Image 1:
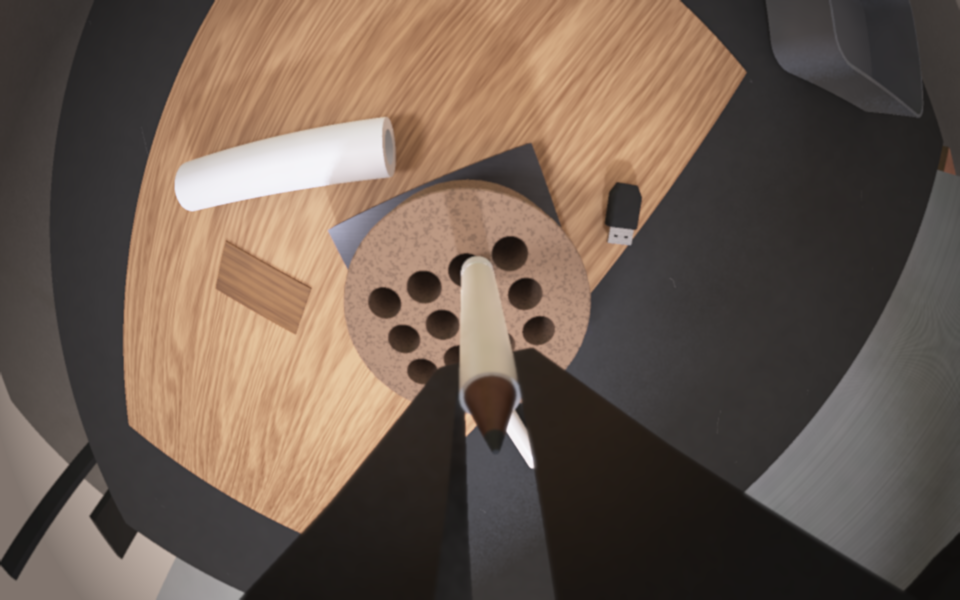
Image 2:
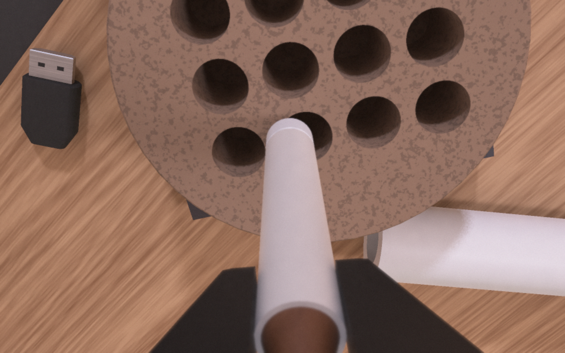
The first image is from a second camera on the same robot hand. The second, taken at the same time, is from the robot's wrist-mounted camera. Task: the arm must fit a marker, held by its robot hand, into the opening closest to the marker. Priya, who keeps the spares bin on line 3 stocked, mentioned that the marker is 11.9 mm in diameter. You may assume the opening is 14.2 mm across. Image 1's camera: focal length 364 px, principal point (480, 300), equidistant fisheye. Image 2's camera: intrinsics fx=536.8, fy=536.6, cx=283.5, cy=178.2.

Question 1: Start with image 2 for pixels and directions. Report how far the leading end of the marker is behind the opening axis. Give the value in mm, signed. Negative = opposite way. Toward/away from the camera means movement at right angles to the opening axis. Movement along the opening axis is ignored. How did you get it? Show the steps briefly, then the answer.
Image 2: leading end at (289, 139), opening at (305, 137)
Image 1: leading end at (477, 270), opening at (466, 270)
Let g be the gap along the axis, d the offset away from image 2's camera, and s the offset to the right in image 2
s ≈ -4.2 mm
In image 2 it looks -0.4 mm out along the axis: 0.34 g + 0.94 d + 0.04 s = -0.4
In image 1 it looks -0.1 mm out along the axis: 0.32 g - 0.9 d + 0.3 s = -0.1
Solving: g = 1.5 mm, d = -0.8 mm
Final answer: -0.8
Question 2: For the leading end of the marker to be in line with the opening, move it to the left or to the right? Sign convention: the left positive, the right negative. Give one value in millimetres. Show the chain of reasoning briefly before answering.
Leading end at (289, 139), opening at (305, 137)
Gap along the axis ≈ 1.4 mm
Pushed straight in, it lands at (289, 137)
Its miss has a component of 16.1 px to the left
Scale that way ≈ 3.84 px/mm
Offset = 16.1 / 3.84 = 4.2 mm
Final answer: -4.2
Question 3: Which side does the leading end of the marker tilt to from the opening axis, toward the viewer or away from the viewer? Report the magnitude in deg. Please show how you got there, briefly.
If it were straight, the marker would be seen about 20° from end-on
It's seen about 20° from end-on
Its tail end leans 20 - 20 = 0°
Final answer: 0°
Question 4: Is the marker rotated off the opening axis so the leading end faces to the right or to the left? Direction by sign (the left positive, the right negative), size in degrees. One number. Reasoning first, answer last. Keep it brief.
Leading end at (289, 139)
50 mm back along its center line: (294, 236)
If it were straight, that would be at (297, 235)
The difference has a component of 3.3 px to the left
At about 5.79 px/mm, that's 3.3 / 5.79 = 0.6 mm
Its tail end leans asin(0.6 / 50) = 1° that way, so its leading end points to the right
Final answer: -1
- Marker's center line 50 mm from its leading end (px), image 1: (483, 333)
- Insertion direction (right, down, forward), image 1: [-0.03, -0.40, 0.92]
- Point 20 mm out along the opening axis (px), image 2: (310, 167)
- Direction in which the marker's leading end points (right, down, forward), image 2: [-0.01, -0.41, 0.91]
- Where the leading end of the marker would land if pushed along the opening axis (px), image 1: (477, 269)
